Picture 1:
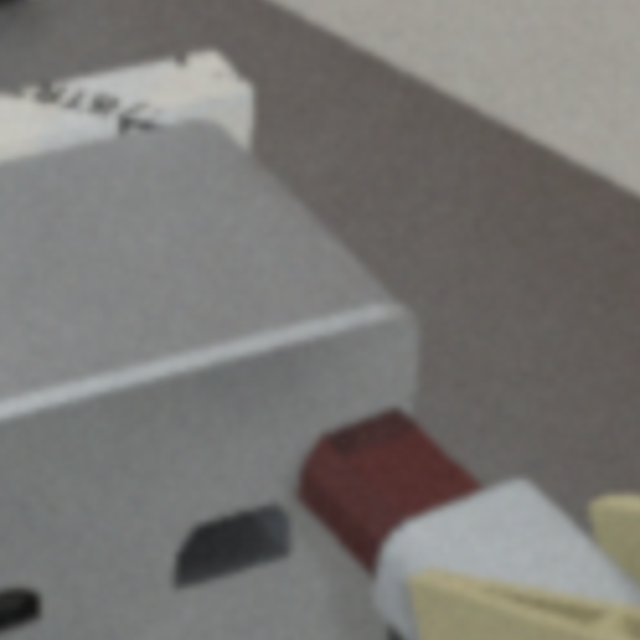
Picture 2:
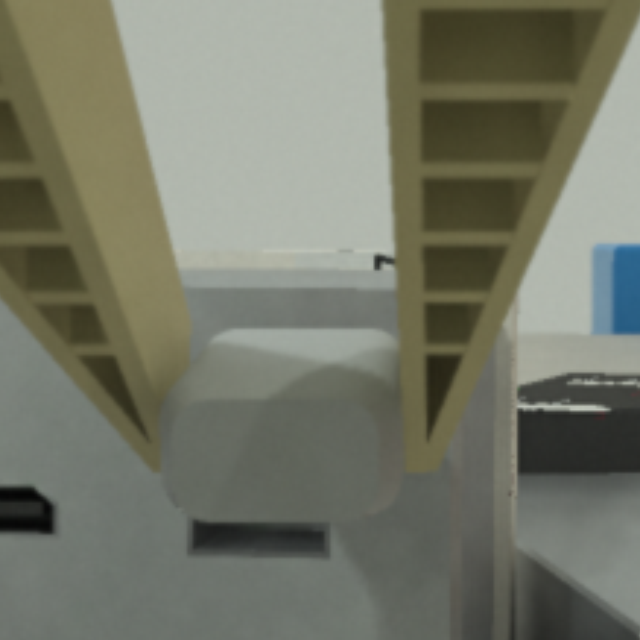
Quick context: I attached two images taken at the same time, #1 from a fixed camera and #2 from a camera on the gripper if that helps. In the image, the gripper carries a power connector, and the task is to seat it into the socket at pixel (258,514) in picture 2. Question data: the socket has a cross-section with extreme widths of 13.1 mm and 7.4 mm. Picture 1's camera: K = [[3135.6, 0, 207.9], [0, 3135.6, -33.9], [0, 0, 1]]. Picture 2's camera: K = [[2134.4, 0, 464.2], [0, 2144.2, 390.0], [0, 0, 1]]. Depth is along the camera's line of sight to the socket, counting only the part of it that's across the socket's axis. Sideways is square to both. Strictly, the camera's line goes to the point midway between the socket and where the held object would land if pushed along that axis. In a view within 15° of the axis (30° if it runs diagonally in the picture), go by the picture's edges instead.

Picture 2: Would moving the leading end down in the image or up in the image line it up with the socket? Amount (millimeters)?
15.2 mm down
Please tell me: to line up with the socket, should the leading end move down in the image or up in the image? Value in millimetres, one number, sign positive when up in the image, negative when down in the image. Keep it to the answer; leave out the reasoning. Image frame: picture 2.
-15.2
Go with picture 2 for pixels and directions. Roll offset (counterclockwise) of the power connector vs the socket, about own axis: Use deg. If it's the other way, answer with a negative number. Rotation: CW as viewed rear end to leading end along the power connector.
0.1
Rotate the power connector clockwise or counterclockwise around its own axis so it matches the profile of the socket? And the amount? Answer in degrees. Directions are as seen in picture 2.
0.1° clockwise
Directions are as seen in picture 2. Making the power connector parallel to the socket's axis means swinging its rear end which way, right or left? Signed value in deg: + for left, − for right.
6.2
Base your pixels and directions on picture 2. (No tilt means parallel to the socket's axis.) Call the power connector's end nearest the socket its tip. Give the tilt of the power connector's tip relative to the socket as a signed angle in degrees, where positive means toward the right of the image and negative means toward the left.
-6.2°
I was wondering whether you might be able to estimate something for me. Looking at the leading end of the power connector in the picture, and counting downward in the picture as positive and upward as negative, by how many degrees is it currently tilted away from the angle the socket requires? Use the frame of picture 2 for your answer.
-4.2°
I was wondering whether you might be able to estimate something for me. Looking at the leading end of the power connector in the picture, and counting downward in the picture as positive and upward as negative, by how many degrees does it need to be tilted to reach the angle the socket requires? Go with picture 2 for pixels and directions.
+4.2°
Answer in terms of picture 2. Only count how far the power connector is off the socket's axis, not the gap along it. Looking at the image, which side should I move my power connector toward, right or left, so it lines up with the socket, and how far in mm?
Left, 7.2 mm
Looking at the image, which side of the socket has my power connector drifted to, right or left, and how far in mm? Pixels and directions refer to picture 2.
Right, 7.2 mm
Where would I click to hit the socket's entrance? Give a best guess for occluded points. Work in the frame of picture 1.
(233, 543)
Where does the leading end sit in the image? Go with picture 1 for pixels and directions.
(354, 448)
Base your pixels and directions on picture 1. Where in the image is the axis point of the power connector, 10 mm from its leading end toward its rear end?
(418, 510)
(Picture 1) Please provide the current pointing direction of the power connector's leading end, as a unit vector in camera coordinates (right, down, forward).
[-0.56, -0.47, 0.69]
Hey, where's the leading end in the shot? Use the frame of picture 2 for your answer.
(314, 365)
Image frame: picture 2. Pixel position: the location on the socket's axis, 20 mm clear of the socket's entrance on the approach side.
(215, 543)
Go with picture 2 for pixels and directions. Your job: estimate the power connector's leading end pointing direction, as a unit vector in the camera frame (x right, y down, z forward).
[-0.01, -0.15, 0.99]
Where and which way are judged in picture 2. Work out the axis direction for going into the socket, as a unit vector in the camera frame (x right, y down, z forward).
[0.10, -0.07, 0.99]
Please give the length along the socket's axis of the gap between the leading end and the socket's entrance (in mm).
8.8
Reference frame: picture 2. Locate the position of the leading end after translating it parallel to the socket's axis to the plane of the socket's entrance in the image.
(329, 359)
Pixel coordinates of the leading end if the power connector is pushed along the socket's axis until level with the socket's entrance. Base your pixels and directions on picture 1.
(307, 397)
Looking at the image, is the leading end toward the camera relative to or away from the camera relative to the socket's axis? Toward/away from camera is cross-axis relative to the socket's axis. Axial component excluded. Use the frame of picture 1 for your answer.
Toward
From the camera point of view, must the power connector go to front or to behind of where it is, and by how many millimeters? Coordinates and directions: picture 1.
To behind, 8.3 mm
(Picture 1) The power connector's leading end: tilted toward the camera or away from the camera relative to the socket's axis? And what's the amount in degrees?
7.0° toward
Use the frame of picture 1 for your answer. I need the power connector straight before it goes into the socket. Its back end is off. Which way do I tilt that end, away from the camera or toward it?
Toward the camera.
